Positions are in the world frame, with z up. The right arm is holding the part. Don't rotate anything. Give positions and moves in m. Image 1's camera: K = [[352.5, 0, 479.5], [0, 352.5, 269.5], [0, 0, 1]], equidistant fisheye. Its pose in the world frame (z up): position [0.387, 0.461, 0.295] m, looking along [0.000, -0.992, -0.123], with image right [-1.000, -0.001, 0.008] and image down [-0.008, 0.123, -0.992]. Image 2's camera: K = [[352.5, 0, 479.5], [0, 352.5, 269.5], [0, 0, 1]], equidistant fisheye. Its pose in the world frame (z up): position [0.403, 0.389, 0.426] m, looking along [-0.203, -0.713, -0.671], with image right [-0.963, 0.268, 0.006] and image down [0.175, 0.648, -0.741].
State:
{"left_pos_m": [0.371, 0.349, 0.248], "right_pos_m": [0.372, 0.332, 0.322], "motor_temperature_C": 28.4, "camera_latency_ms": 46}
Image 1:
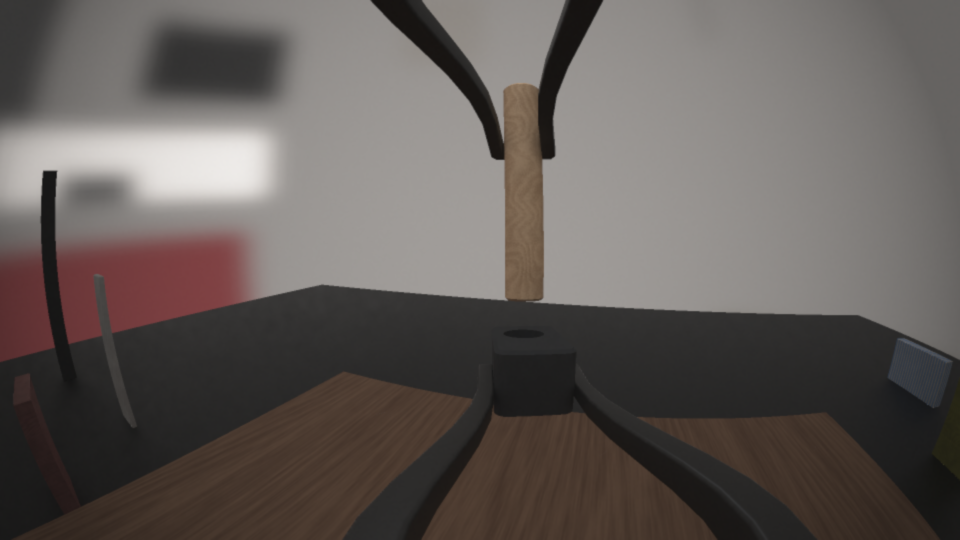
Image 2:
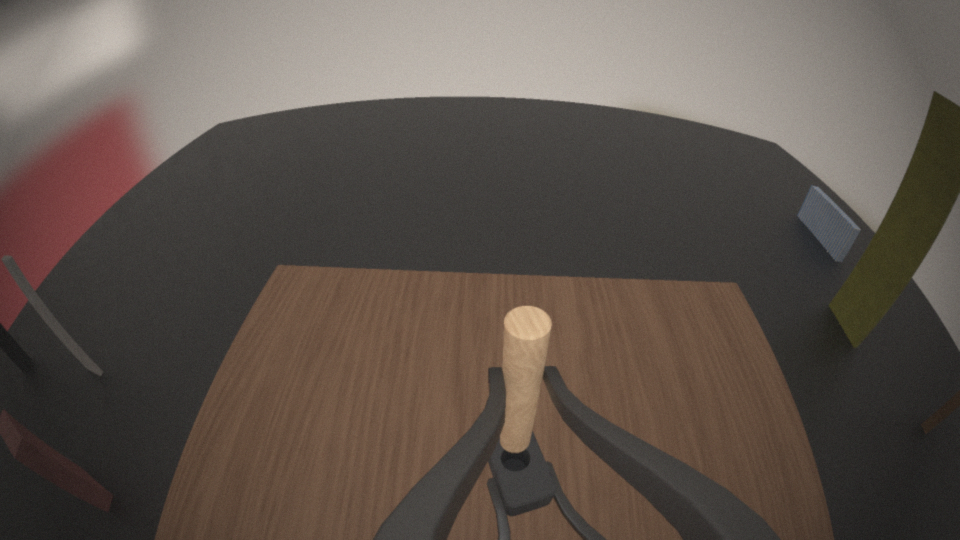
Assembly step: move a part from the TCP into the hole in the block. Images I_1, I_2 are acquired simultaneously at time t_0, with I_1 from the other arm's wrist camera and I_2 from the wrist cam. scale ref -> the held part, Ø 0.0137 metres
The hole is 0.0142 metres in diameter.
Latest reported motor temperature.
28.4 C
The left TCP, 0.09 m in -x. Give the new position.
[0.281, 0.349, 0.248]
